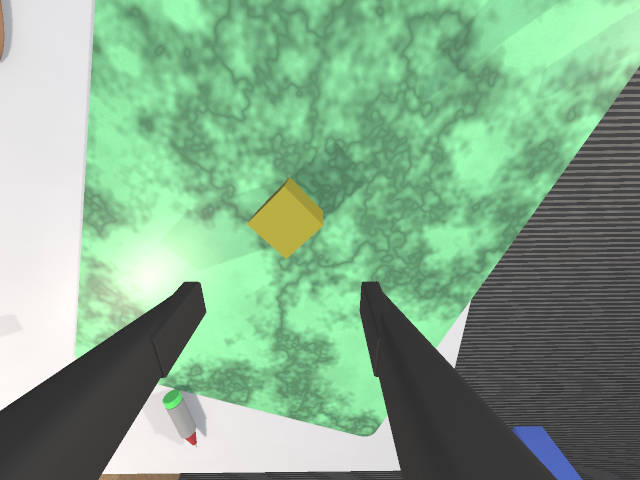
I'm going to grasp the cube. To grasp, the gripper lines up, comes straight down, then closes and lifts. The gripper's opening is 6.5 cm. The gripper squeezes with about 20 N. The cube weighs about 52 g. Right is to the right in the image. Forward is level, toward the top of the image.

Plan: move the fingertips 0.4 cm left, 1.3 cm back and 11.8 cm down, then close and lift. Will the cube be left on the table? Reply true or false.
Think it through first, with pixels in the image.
Open fingertips: (257, 229) and (334, 229)
Their height above the table: 0.7 cm
Way in: clear.
The fingers overlap it by 3.1 cm from their tips.
They meet a corner or a slope.
That's too steep for friction to hold.
Answer: true
